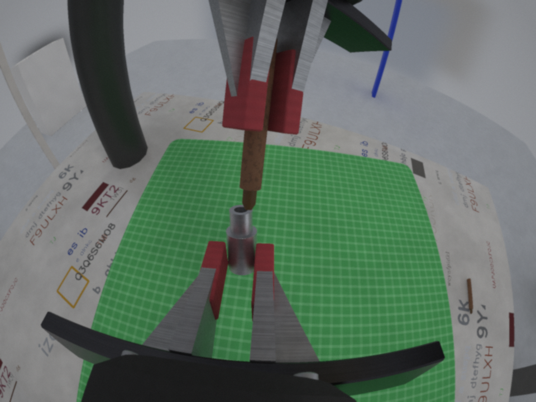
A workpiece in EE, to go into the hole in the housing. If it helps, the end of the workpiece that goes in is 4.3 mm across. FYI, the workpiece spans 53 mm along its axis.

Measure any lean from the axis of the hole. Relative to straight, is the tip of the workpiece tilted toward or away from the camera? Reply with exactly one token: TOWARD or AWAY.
TOWARD
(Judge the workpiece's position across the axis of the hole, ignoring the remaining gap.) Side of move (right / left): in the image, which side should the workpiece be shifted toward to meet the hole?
Left
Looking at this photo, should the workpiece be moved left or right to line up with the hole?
It should be moved left.
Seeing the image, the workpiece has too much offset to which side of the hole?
The right
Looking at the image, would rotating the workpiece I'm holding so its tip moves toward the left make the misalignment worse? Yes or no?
Yes
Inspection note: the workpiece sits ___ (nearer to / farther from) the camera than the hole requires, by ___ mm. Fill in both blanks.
Nearer to, 3 mm
